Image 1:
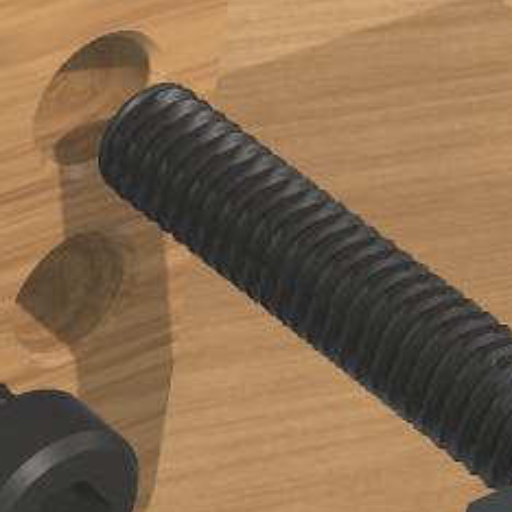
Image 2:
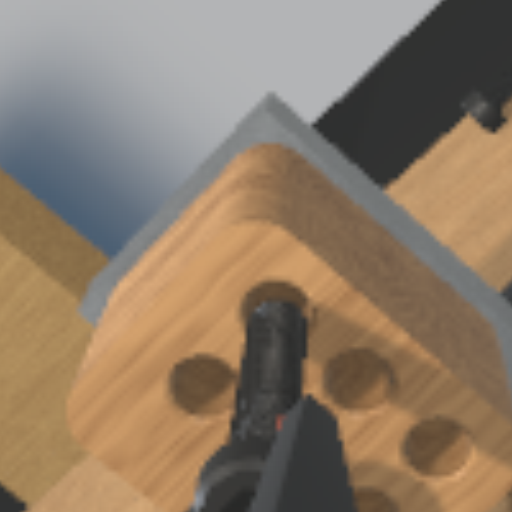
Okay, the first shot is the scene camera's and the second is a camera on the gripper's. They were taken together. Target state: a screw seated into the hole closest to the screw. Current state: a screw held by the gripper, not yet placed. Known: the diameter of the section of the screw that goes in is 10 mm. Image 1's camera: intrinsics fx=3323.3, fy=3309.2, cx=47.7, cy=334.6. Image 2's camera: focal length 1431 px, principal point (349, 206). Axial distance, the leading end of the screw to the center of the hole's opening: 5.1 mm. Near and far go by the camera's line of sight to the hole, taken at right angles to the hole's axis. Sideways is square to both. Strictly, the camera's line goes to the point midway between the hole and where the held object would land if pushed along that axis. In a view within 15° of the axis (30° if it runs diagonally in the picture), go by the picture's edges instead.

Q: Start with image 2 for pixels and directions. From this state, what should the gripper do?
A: It's lined up and straight, so slide it straight in.
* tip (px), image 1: (145, 135)
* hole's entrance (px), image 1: (99, 106)
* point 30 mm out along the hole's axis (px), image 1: (353, 300)
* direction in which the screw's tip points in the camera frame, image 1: [-0.60, -0.51, 0.61]
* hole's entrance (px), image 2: (277, 315)
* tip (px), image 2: (278, 325)
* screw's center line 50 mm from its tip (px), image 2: (259, 478)
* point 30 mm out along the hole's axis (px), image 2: (268, 394)
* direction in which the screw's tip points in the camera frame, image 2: [0.00, -0.32, 0.95]
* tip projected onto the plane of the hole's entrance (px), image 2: (279, 313)
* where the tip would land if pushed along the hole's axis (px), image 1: (104, 104)
